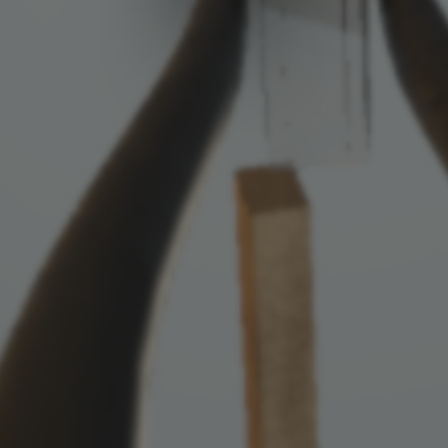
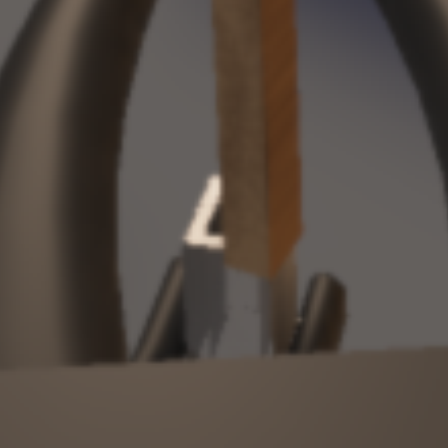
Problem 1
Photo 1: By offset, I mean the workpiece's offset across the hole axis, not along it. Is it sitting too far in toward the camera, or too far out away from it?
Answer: Too far in toward the camera
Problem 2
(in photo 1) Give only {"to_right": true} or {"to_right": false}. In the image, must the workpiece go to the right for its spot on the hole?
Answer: {"to_right": true}
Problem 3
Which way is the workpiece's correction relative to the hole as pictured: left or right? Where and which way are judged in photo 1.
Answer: Right
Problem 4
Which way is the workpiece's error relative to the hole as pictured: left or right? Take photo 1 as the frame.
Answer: Left
